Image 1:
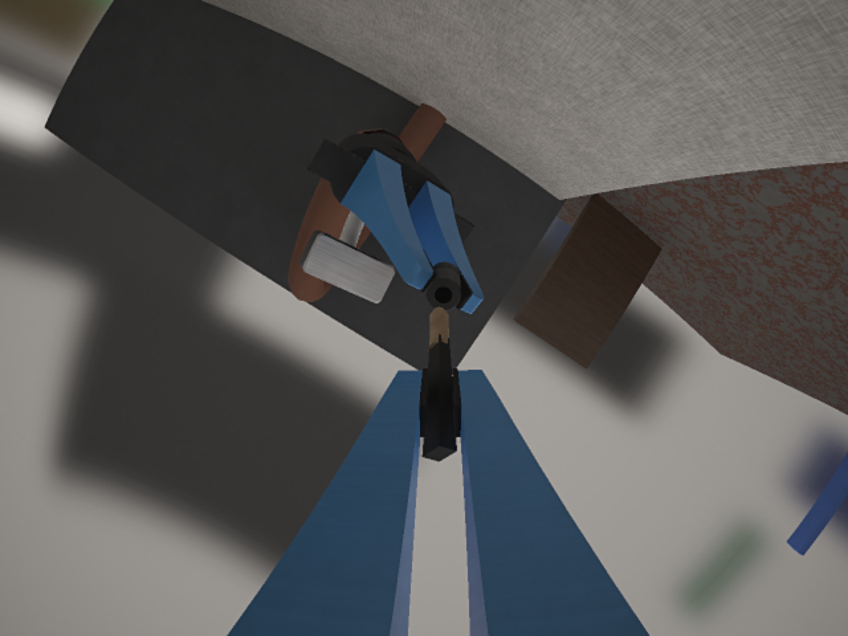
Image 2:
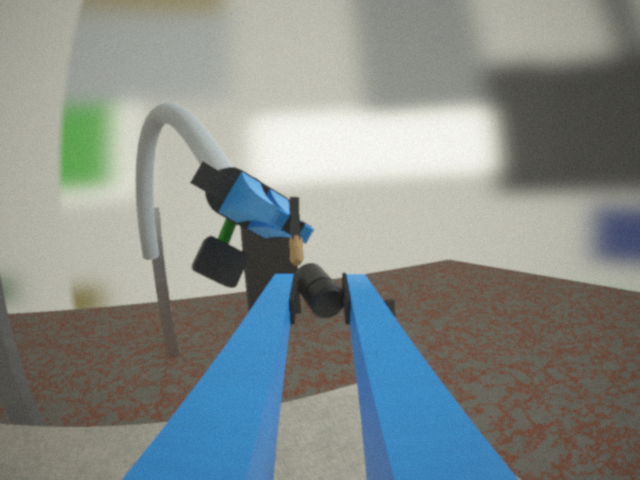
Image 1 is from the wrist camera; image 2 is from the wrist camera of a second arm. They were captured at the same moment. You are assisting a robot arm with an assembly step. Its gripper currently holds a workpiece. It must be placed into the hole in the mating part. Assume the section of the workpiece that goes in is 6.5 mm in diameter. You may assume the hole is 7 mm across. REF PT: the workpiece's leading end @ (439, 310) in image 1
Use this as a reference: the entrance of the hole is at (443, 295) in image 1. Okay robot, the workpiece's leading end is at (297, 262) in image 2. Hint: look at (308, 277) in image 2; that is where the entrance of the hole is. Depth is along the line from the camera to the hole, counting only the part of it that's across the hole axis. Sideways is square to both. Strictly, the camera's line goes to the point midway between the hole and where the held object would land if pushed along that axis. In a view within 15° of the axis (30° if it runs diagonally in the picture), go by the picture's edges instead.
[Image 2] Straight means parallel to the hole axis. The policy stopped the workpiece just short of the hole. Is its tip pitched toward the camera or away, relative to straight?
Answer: Its tip is pitched away from the camera.
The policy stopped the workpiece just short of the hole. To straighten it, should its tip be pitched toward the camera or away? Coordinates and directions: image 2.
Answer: Its tip should be pitched toward the camera.
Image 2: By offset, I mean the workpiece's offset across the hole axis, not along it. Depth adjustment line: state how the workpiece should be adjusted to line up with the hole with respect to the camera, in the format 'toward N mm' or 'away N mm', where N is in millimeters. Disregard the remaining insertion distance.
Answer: away 1.4 mm
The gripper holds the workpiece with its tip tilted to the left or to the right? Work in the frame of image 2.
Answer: The tip is tilted to the left.
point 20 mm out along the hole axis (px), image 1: (442, 315)
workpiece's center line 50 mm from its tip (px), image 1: (439, 436)
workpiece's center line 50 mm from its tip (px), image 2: (294, 207)
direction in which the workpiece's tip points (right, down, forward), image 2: [0.09, 0.59, -0.80]
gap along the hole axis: 14.6 mm
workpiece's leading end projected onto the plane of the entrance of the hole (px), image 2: (307, 275)
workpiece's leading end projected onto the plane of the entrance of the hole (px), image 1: (440, 296)
